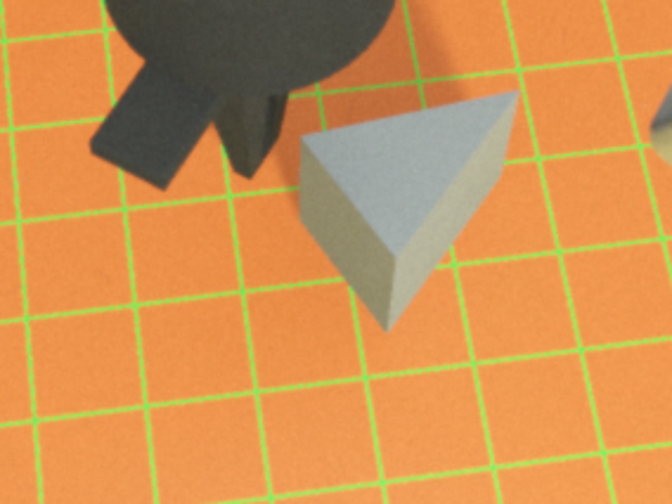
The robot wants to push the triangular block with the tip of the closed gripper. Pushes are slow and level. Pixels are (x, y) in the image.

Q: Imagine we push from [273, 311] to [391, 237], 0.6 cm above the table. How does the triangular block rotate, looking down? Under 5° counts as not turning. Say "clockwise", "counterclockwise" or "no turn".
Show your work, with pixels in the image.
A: In the image, it goes mostly right.
The center of mass is at [401, 203]. Projected to the push's height, it's at [397, 231].
The push's line passes through the center of mass.
Pushing right, through the center of mass, slides it with almost no turn.
Answer: no turn
